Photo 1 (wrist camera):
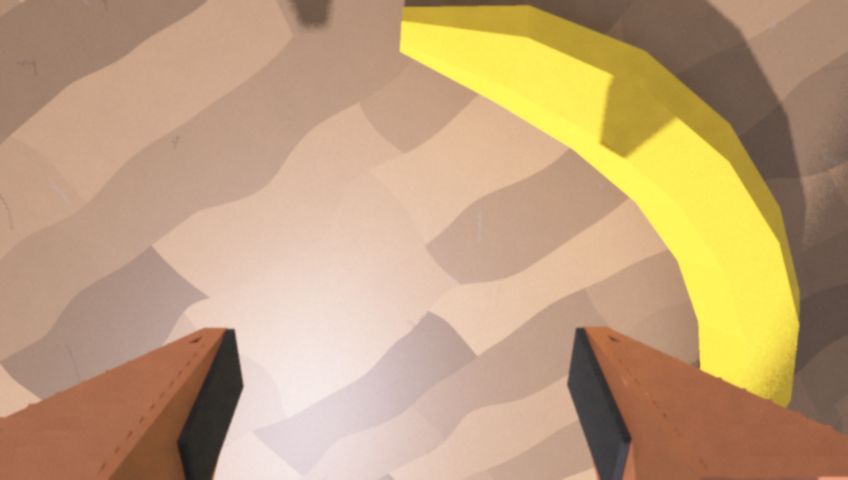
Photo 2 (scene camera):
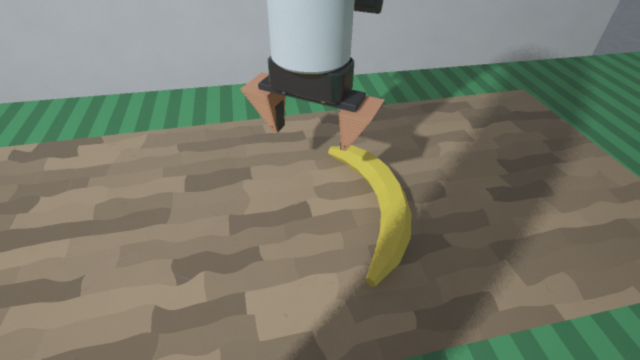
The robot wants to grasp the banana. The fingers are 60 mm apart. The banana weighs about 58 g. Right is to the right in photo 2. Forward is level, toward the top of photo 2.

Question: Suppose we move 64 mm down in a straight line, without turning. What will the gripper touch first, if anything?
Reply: The table
